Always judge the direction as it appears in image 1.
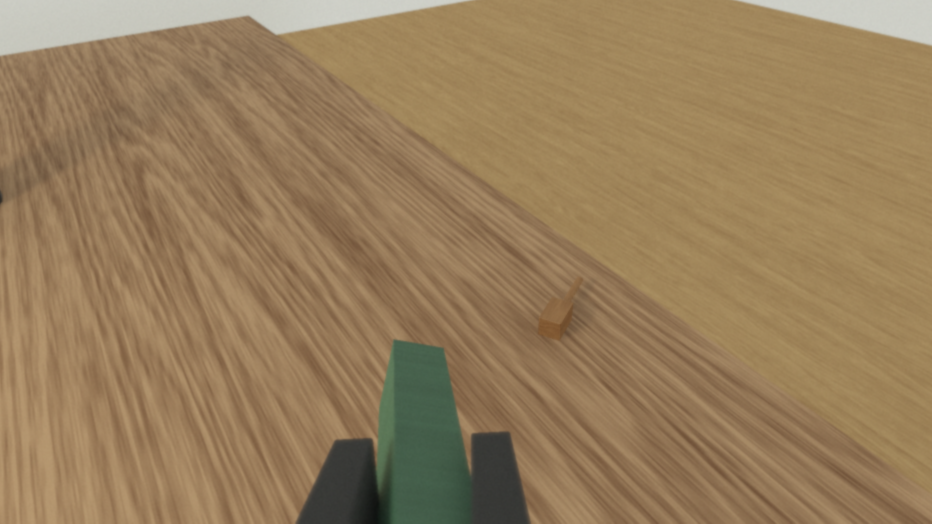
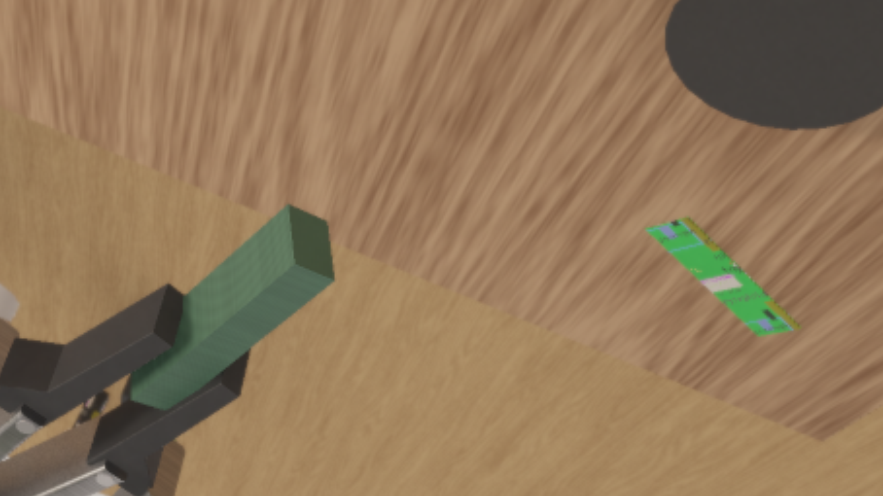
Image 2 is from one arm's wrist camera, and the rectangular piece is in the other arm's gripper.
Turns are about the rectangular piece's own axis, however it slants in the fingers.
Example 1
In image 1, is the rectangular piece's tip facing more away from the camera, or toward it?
away
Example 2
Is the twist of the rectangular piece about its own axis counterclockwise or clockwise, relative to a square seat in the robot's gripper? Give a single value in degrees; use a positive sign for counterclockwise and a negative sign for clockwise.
-16
